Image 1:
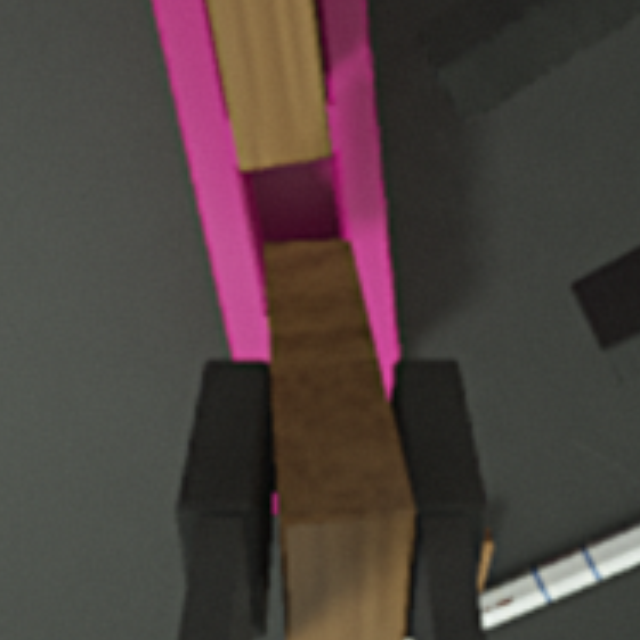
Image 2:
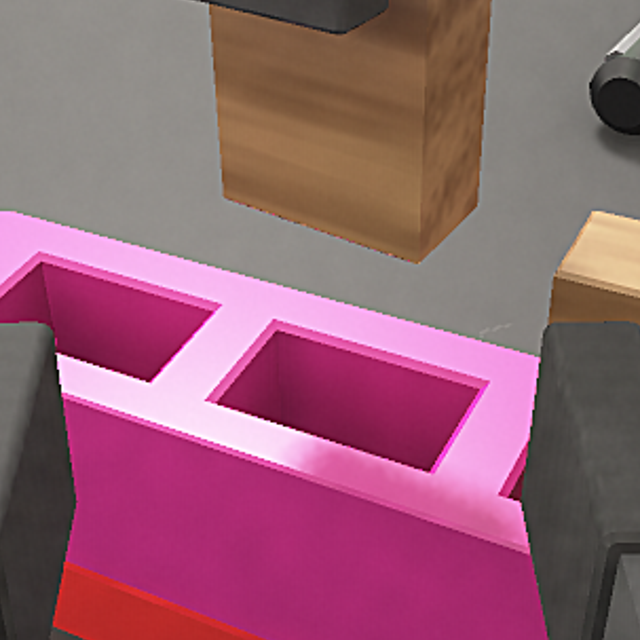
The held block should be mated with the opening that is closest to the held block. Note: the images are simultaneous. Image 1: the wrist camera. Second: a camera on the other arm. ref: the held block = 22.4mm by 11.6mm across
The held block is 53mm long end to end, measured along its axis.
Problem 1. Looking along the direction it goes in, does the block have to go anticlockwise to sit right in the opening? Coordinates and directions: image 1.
Yes
